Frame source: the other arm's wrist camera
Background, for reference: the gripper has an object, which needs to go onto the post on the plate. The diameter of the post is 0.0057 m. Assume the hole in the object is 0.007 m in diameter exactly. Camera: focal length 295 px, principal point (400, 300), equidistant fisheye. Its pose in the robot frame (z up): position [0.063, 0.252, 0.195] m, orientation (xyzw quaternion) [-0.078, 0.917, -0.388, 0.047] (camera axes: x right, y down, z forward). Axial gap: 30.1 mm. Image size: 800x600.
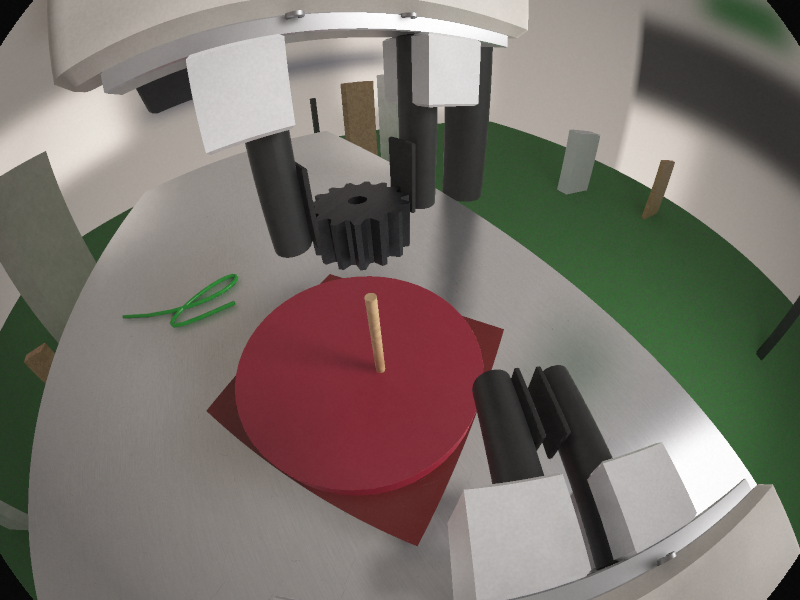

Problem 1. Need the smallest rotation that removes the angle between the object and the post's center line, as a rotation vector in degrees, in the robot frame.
[0, 0, 0]
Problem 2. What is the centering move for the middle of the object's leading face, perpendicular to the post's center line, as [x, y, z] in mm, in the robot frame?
[-0.6, -0.1, 0.0]
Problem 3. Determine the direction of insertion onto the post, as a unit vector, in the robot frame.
[0.00, 0.00, -1.00]
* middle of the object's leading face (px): (362, 240)
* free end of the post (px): (370, 296)
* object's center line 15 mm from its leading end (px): (358, 206)
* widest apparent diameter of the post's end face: 12 px
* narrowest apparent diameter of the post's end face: 8 px
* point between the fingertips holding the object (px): (360, 220)
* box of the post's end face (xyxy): [364, 292, 376, 301]
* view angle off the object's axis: 58 degrees
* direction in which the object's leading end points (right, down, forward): [0.03, 0.72, 0.69]
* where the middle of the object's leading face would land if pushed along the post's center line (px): (369, 297)
